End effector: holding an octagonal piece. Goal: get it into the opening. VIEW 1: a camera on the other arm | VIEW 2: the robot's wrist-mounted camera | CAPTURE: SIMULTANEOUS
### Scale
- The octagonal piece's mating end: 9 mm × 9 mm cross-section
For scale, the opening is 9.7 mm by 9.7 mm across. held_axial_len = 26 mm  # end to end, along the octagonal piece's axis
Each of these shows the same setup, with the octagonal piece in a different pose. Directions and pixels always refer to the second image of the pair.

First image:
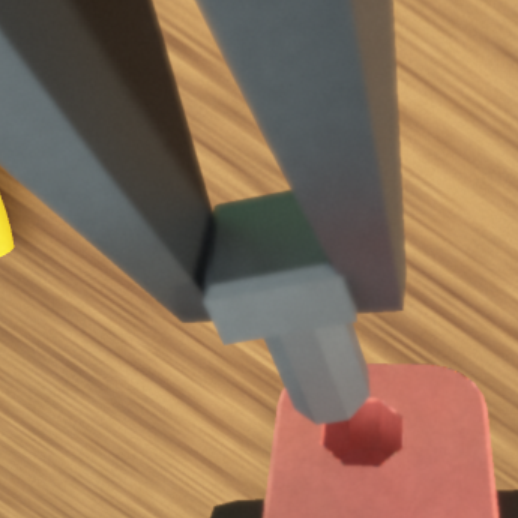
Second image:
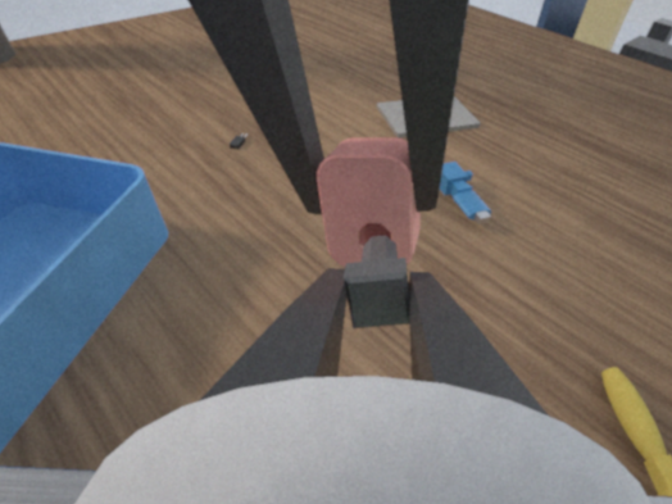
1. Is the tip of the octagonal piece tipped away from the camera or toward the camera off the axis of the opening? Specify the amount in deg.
away, 8.7°
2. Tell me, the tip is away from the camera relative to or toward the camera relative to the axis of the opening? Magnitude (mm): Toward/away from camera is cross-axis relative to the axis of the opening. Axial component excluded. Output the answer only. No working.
toward, 2.3 mm
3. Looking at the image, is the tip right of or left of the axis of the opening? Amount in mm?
right, 2.8 mm
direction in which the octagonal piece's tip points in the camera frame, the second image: [0.03, -0.48, 0.88]

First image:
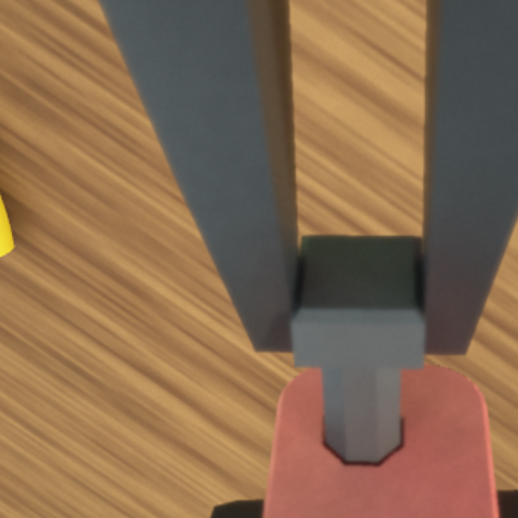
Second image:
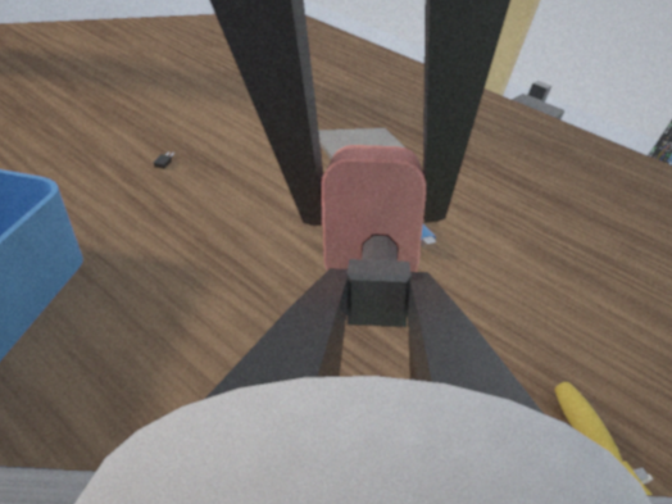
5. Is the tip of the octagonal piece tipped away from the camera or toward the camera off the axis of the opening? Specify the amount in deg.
0.0°
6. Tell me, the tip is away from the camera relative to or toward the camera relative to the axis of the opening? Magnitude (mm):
0.0 mm
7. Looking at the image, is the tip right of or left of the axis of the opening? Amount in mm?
0.0 mm
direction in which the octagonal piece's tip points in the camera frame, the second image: [0.03, -0.48, 0.88]
